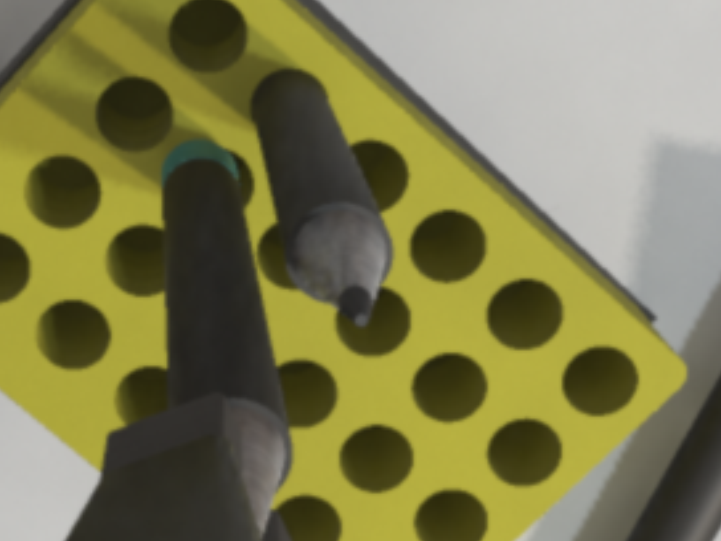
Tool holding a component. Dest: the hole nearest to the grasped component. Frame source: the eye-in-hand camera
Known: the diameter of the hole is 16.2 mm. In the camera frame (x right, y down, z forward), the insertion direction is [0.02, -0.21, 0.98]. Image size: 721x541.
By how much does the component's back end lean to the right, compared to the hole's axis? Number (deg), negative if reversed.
1
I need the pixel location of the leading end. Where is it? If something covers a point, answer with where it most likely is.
(198, 174)
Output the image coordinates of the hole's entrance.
(215, 184)
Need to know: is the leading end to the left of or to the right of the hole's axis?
left
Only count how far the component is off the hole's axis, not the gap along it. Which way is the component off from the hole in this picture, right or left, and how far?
Left, 3.2 mm
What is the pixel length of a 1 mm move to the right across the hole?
4.8
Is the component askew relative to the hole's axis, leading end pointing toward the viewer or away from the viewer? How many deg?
toward, 1 deg
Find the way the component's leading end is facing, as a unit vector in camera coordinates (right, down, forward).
[0.01, -0.23, 0.97]
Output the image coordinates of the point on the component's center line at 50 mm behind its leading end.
(209, 266)
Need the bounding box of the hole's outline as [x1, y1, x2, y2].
[176, 147, 254, 221]
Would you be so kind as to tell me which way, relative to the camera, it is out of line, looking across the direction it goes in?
Toward the camera
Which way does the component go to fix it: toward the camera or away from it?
Away from the camera, 3.5 mm.
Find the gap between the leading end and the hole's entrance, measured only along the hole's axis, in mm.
2.8 mm
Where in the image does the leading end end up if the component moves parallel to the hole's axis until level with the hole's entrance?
(198, 169)
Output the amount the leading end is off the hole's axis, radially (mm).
4.8 mm
